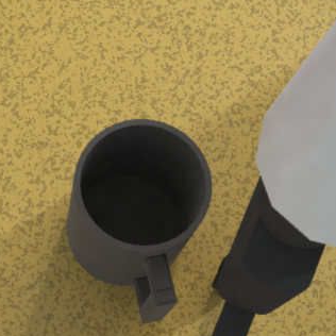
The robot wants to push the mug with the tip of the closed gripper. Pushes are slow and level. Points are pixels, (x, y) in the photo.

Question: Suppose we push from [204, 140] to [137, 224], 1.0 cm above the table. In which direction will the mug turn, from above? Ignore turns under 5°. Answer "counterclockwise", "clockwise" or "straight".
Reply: straight

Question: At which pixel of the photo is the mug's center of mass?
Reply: [134, 221]
